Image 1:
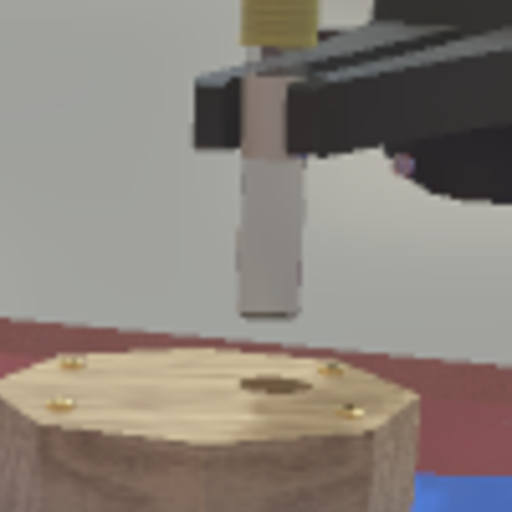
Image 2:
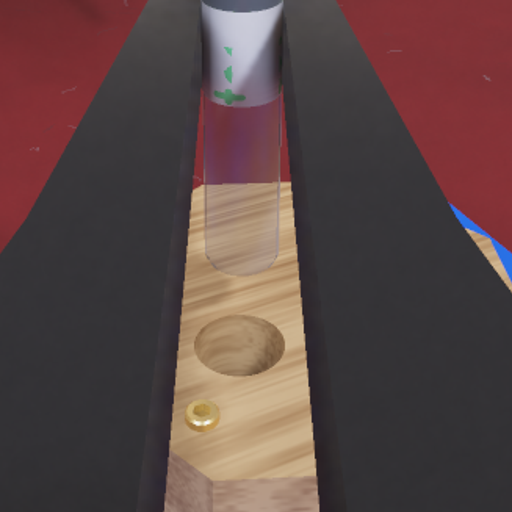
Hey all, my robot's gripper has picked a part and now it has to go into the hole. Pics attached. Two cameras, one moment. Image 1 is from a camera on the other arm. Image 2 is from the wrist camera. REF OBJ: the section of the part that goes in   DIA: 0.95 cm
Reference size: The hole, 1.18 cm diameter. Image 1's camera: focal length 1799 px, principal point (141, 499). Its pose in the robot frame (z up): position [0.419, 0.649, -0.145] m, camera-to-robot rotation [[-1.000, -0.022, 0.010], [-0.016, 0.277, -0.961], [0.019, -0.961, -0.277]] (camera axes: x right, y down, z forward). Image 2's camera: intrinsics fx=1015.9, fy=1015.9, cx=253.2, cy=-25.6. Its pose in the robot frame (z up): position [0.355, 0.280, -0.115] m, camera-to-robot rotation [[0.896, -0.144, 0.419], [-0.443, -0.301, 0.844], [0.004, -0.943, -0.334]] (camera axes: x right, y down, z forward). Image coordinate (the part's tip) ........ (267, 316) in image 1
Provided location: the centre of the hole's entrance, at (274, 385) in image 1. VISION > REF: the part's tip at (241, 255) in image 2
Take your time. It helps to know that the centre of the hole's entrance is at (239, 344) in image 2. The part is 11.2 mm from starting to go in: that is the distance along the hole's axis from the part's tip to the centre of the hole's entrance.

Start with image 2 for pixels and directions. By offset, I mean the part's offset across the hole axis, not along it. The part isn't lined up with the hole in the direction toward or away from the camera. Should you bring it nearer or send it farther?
Nearer
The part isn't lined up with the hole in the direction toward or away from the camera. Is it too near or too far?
Too far
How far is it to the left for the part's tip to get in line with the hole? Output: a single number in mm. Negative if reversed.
0.3
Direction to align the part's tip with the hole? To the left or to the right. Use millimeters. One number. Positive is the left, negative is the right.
0.3
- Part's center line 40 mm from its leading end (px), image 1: (278, 43)
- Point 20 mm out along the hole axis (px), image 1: (280, 255)
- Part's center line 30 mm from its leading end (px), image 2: (242, 41)
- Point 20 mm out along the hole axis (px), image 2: (239, 210)
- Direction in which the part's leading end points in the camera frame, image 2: [0.00, 0.94, 0.33]
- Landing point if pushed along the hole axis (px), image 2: (241, 328)
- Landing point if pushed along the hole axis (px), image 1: (265, 388)
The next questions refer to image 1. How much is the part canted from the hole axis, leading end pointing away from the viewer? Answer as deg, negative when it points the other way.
0
